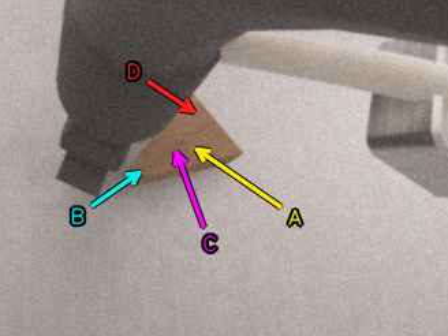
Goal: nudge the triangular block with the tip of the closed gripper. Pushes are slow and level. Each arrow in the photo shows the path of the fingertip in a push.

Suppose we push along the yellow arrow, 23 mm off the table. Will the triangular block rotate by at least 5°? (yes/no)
yes
